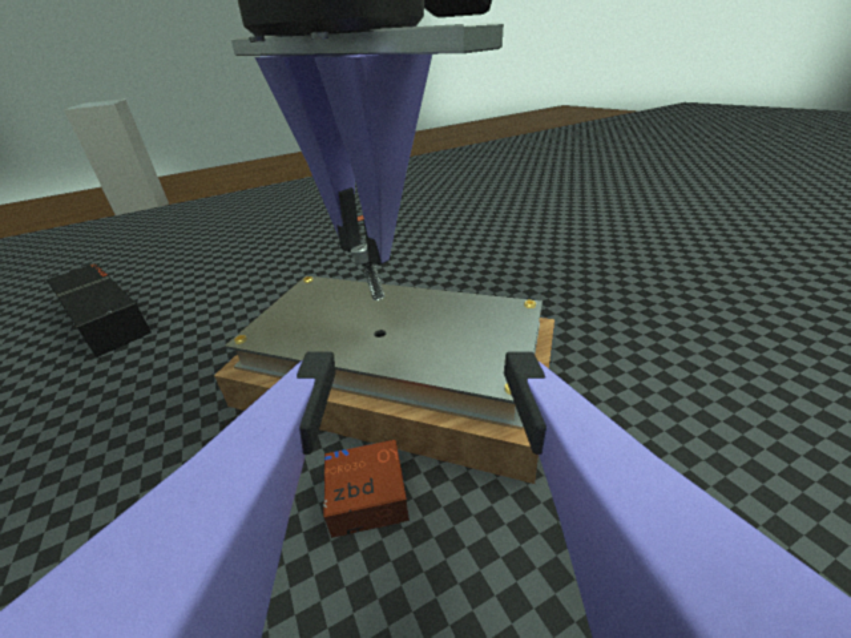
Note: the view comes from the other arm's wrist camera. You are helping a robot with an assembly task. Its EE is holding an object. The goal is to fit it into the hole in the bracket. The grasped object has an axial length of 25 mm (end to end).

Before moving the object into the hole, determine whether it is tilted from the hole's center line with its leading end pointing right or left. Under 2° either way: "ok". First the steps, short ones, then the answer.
Leading end at x=378, y=297
20 mm back along its center line: x=366, y=257
If it were straight, that would be at x=372, y=258
The difference has a component of 6.6 px left
At about 2.3 px/mm, that's 6.6 / 2.3 = 2.9 mm
Its top leans asin(2.9 / 20) = 8° that way, so its leading end points right
Answer: right
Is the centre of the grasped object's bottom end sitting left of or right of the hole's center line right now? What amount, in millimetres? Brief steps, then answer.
Leading end at x=378, y=297, hole at x=380, y=333
Gap along the axis ≈ 20.9 mm
Pushed straight in, it lands at x=384, y=334
Its miss has a component of 4.0 px right
Scale that way ≈ 2.06 px/mm
Offset = 4.0 / 2.06 = 1.9 mm
Answer: right, 1.9 mm
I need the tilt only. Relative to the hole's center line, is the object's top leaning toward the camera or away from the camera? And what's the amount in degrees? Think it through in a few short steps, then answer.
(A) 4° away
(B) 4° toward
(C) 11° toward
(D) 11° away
Leading end at x=378, y=297
20 mm back along its center line: x=366, y=257
If it were straight, that would be at x=372, y=258
The difference has a component of 3.7 px away from the camera
At about 0.97 px/mm, that's 3.7 / 0.97 = 3.8 mm
Its top leans asin(3.8 / 20) = 11° that way, so its leading end points toward the camera
Answer: D
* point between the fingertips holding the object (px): x=365, y=254
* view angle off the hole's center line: 54°
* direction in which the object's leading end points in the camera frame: [0.25, 0.90, 0.36]
